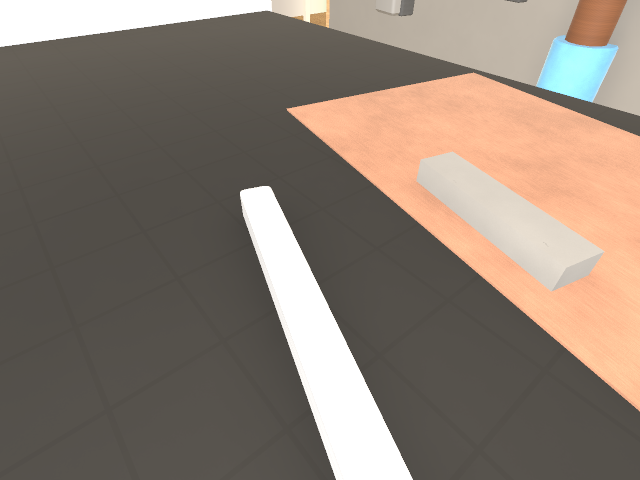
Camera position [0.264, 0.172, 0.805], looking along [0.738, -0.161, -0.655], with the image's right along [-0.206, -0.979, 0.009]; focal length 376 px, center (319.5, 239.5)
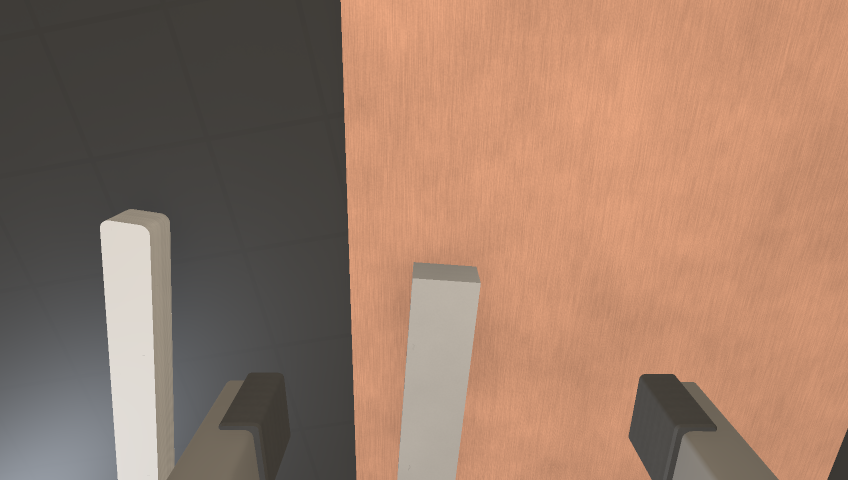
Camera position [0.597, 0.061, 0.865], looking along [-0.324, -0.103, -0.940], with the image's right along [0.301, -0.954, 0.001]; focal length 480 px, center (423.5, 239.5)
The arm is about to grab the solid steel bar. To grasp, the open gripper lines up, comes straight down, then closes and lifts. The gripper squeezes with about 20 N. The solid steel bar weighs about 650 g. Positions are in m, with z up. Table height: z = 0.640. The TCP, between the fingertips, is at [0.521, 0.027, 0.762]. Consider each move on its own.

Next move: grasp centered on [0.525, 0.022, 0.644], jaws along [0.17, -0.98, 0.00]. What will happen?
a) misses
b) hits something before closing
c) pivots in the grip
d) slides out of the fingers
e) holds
a

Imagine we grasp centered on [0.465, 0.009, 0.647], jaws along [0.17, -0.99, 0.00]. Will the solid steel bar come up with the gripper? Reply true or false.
true

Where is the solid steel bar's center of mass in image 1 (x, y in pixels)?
[493, 210]

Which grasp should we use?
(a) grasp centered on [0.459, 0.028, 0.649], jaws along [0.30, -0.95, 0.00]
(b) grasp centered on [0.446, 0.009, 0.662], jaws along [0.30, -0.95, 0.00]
(a)

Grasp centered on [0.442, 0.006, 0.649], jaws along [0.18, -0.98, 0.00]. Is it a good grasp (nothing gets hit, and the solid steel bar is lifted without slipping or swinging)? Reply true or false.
true

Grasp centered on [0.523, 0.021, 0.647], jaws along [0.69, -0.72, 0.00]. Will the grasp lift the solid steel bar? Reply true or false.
false
